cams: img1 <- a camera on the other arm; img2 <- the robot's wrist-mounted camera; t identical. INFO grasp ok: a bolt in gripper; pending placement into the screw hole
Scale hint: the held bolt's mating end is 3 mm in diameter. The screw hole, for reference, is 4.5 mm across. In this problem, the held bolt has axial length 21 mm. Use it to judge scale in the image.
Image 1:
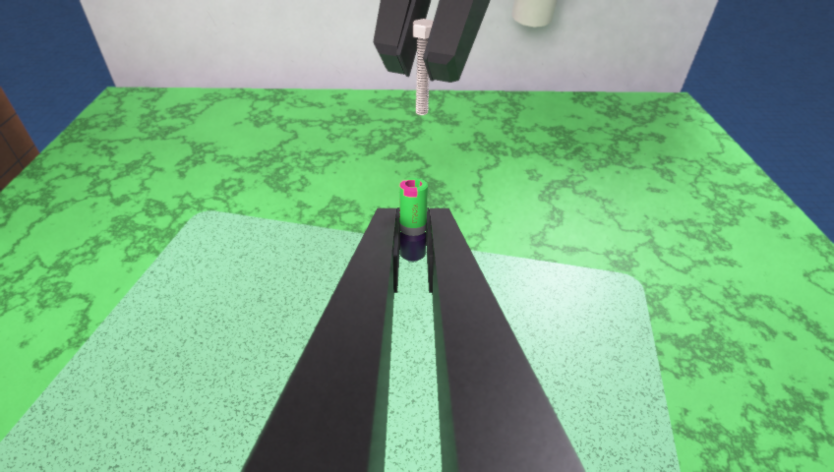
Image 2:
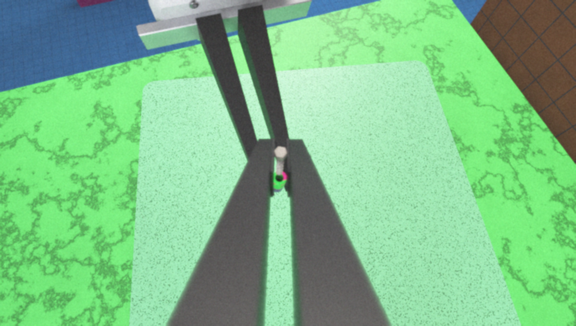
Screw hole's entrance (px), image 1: (413, 183)
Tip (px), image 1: (421, 112)
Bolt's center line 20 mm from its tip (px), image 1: (424, 26)
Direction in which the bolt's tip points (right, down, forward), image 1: [-0.01, 0.75, 0.66]
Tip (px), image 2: (279, 171)
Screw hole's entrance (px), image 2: (279, 177)
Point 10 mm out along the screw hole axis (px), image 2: (280, 173)
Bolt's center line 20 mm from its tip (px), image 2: (280, 153)
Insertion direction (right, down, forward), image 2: [-0.09, 0.26, 0.96]
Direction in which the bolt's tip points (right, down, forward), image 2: [-0.04, 0.39, 0.92]
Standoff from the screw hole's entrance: 18.6 mm
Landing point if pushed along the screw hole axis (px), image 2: (276, 180)
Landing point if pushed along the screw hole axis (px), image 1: (420, 182)

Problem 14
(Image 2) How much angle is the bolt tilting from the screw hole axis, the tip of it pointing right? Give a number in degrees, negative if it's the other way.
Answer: 3

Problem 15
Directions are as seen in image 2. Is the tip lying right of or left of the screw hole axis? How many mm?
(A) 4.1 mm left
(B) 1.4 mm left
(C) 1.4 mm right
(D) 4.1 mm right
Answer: B

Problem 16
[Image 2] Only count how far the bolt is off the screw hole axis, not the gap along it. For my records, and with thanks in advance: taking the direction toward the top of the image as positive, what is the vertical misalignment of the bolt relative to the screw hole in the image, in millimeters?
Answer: -1.4 mm

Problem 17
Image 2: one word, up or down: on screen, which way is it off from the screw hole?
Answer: down

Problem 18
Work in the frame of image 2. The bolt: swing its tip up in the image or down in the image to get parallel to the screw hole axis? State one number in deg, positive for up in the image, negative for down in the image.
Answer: 8

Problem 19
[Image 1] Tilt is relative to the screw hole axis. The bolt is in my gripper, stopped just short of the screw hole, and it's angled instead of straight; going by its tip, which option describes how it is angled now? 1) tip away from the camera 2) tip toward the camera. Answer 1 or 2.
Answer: 1

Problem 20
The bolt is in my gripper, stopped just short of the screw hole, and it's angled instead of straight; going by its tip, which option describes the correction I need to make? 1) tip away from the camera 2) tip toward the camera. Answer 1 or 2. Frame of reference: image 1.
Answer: 2
